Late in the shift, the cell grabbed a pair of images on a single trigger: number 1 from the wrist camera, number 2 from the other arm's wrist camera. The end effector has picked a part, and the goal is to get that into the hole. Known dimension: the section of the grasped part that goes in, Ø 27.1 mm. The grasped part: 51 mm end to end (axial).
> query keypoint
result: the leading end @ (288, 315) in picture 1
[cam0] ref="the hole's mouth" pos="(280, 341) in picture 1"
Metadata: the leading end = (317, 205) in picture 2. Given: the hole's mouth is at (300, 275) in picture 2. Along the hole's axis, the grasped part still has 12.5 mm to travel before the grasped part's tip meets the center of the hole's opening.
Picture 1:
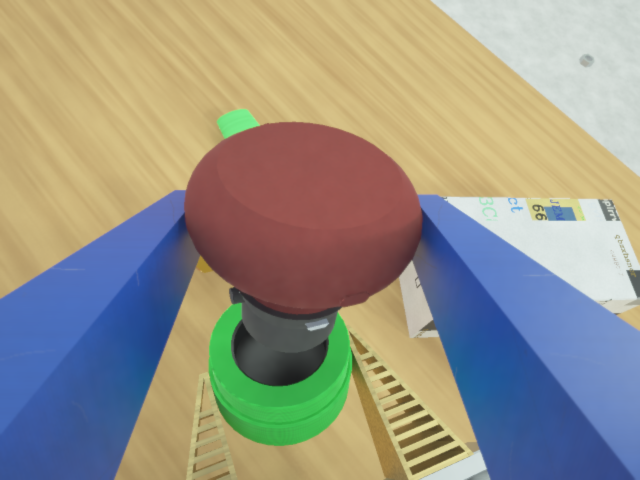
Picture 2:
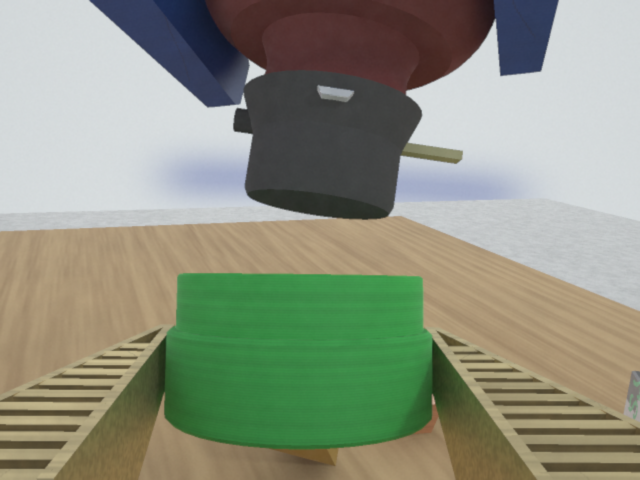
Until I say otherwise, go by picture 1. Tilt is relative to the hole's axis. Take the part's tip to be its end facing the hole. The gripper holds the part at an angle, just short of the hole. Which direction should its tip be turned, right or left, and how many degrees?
Right, 6.8 degrees
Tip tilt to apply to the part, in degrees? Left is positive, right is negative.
-6.8°
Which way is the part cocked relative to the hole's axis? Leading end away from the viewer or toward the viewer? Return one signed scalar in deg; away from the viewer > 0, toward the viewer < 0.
-3.7
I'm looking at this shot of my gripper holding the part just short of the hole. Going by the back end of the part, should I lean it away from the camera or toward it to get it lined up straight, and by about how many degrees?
Toward the camera, 3.7°
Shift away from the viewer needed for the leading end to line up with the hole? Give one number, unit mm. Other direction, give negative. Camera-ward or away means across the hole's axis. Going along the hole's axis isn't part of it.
-0.7
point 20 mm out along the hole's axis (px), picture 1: (278, 302)
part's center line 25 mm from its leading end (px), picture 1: (298, 252)
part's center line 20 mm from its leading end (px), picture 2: (333, 99)
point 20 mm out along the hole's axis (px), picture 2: (302, 164)
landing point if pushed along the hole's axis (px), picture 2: (316, 275)
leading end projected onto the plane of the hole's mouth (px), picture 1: (289, 338)
